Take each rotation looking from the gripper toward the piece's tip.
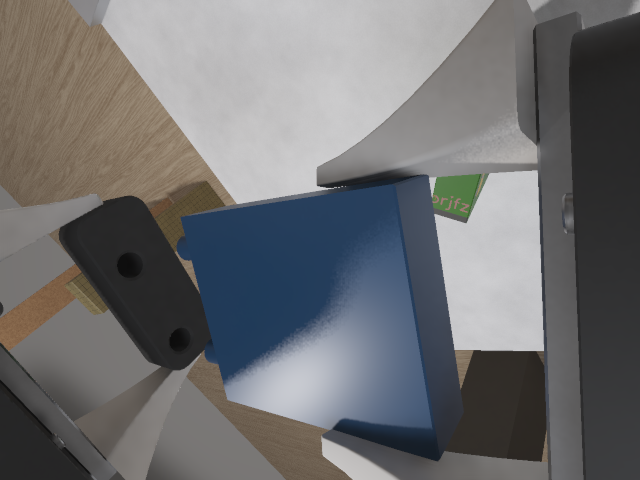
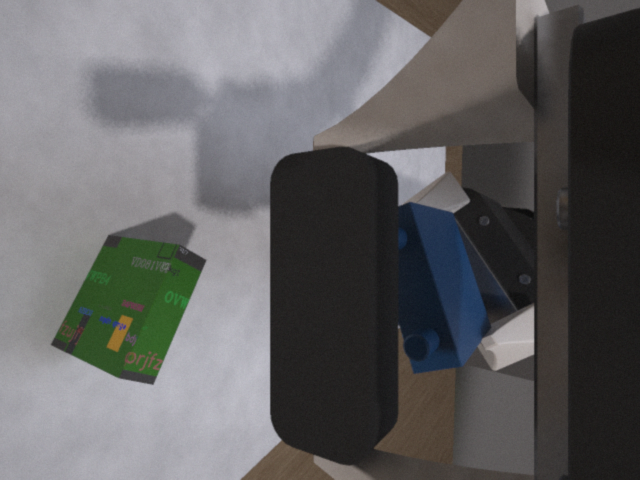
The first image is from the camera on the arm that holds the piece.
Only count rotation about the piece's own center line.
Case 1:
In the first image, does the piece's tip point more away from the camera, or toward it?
away
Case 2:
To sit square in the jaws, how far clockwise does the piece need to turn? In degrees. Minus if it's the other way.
+15
